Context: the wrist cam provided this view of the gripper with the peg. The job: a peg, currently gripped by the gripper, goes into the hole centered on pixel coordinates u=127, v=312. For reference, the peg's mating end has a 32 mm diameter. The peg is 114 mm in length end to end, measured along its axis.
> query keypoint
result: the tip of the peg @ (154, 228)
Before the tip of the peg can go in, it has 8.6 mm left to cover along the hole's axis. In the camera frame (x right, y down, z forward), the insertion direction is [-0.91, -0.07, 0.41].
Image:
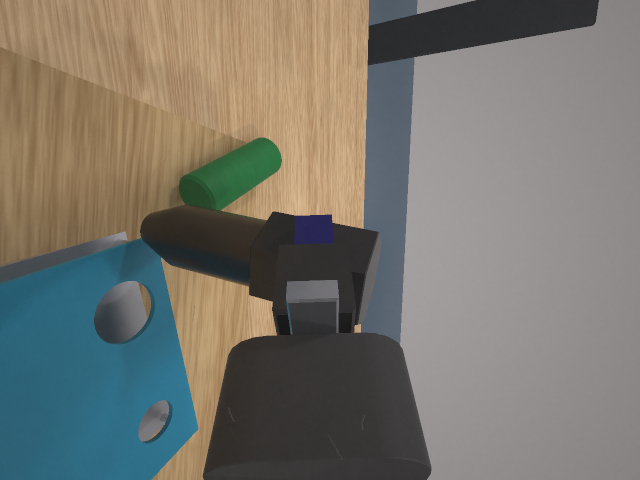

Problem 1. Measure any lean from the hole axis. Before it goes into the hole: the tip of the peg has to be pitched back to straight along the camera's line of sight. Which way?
Away from the lens
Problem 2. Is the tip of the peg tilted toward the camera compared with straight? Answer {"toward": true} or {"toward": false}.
{"toward": true}
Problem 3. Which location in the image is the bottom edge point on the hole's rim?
(118, 344)
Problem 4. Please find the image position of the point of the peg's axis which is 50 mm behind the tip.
(238, 248)
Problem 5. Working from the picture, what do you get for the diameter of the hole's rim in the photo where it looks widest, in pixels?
70 px
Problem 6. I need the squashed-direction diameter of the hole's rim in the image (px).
54 px
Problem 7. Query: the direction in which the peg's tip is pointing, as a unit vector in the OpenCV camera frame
[-0.94, -0.20, 0.27]
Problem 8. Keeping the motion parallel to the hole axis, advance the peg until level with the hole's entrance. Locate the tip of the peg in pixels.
(142, 227)
